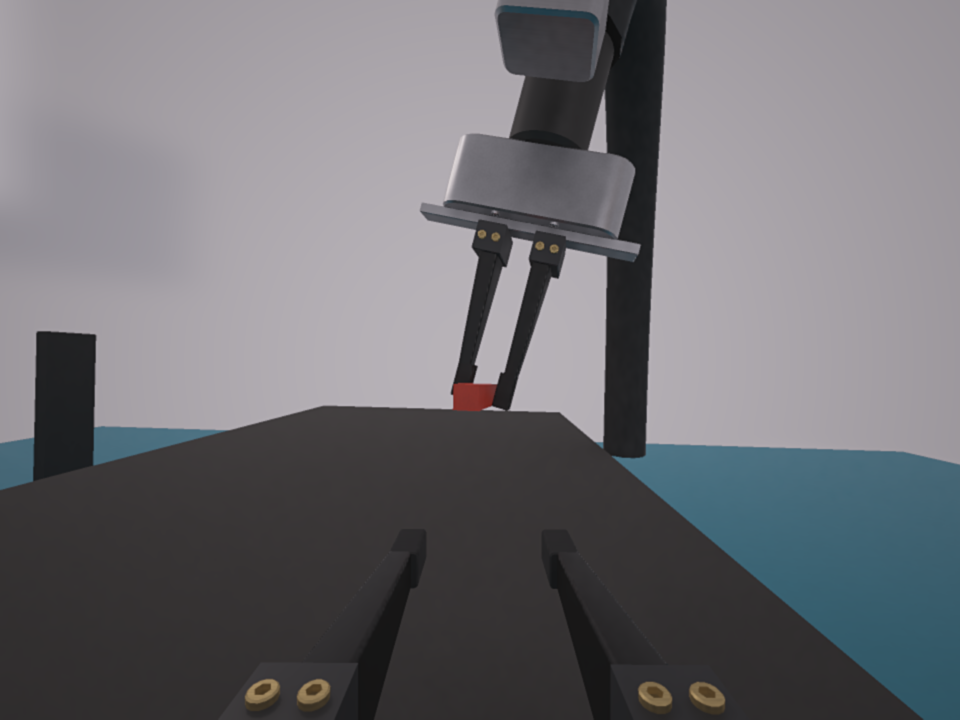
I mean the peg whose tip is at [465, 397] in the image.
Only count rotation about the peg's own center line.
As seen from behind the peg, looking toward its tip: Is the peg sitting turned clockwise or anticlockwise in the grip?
Clockwise
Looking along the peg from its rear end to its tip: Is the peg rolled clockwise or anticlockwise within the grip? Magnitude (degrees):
Clockwise, 13.2°
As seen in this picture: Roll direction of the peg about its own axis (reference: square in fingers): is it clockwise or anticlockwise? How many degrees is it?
Anticlockwise, 13.2°
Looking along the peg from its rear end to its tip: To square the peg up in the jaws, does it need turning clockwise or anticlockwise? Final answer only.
Anticlockwise
